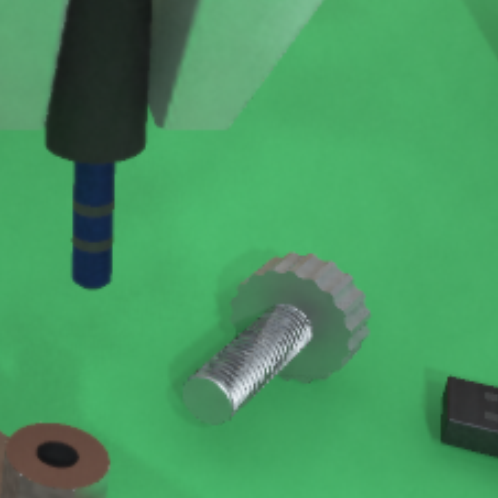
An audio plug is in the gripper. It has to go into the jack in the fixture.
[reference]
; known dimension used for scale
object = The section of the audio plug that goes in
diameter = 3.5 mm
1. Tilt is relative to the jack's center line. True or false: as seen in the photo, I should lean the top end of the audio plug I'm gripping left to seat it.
False
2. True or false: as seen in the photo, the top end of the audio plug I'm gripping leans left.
True
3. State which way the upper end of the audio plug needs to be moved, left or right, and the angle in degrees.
Right, 5 degrees
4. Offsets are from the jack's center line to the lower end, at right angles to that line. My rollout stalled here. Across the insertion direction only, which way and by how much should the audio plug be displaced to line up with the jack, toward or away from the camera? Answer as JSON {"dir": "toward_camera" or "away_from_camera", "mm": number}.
{"dir": "toward_camera", "mm": 2.1}
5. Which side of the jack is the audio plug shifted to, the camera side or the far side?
The far side, 2.1 mm.
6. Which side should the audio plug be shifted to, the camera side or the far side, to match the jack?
The camera side, 2.1 mm.
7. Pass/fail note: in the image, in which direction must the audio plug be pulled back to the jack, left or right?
Left
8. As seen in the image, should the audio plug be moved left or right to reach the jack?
Left
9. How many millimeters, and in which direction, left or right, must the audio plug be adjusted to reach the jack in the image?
1.1 mm, left
